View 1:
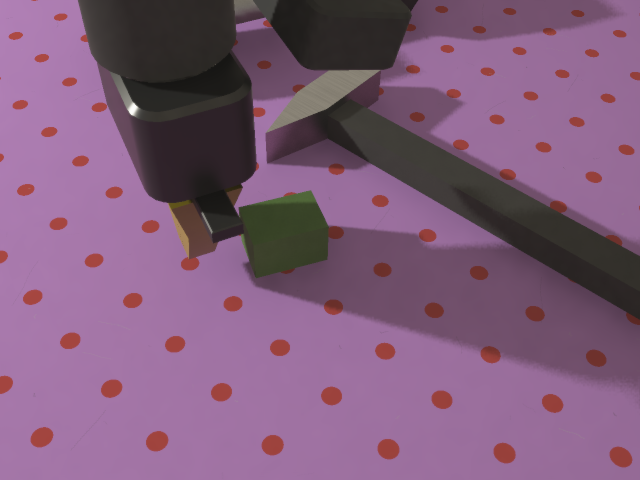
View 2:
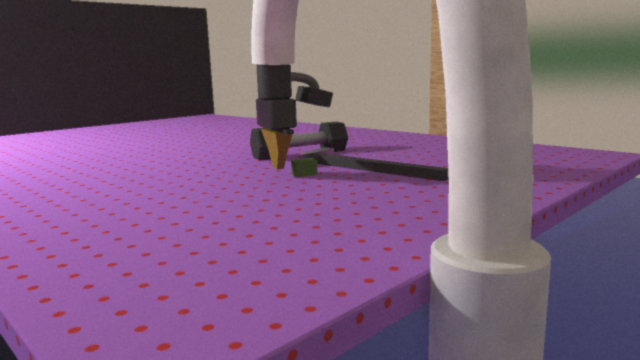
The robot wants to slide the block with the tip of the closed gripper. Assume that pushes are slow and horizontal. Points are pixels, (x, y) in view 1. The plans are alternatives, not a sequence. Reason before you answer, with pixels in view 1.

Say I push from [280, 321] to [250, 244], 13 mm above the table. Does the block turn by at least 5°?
Center of mass: [283, 233]
Looking along the push, its line passes 16 mm left of the center of mass.
Pushing on the left turns it clockwise.
Answer: Yes

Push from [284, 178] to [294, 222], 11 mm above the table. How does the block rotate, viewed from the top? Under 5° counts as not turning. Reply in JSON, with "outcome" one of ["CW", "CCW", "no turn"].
Center of mass: [283, 233]
Looking along the push, its line passes 6 mm left of the center of mass.
Pushing on the left turns it clockwise.
Answer: {"outcome": "CW"}
